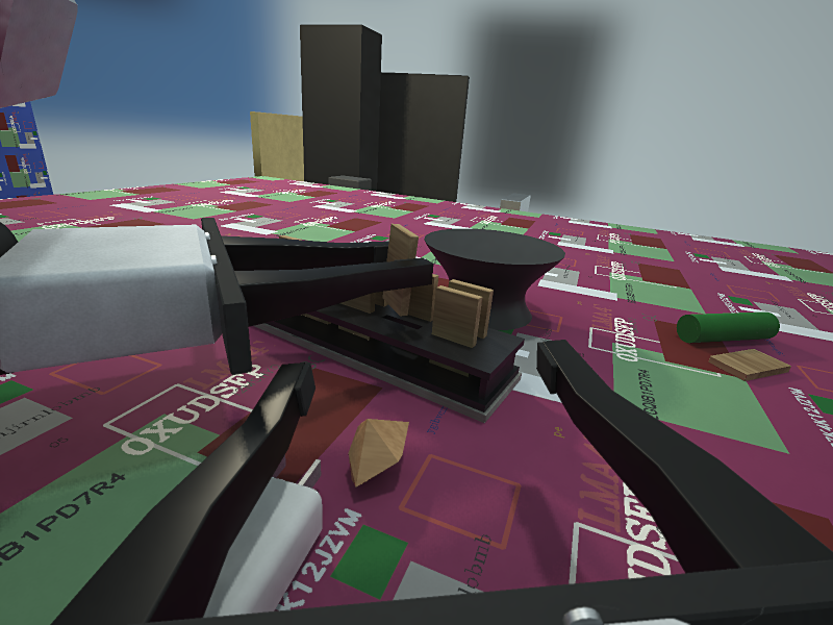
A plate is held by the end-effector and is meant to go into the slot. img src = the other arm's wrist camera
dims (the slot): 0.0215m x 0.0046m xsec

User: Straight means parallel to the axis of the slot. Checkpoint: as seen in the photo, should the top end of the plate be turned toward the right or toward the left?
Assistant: left

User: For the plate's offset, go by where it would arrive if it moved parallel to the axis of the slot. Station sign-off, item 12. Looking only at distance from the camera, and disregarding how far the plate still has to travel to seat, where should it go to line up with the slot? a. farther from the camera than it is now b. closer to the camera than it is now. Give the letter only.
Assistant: b

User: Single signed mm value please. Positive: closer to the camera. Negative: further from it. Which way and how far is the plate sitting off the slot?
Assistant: -3

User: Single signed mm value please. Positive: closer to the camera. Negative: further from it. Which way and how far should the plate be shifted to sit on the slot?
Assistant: 3

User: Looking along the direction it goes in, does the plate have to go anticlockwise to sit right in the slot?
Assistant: Yes

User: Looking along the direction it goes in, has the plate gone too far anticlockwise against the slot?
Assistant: No

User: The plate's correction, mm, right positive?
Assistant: 4 mm
